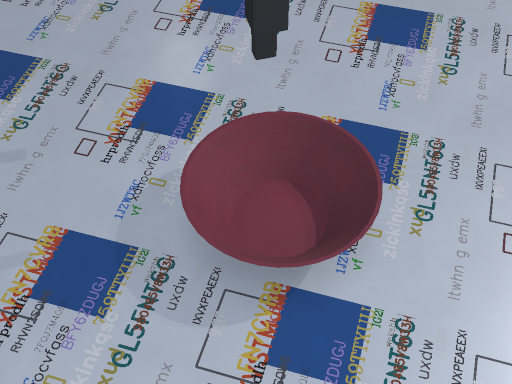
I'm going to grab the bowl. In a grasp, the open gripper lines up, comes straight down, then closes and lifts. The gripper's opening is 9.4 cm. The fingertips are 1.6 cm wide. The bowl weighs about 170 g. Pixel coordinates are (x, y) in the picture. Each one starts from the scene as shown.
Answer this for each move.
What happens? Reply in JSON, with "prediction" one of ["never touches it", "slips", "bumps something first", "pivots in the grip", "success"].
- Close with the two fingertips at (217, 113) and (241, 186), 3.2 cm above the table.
{"prediction": "pivots in the grip"}
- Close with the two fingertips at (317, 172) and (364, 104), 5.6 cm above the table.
{"prediction": "never touches it"}
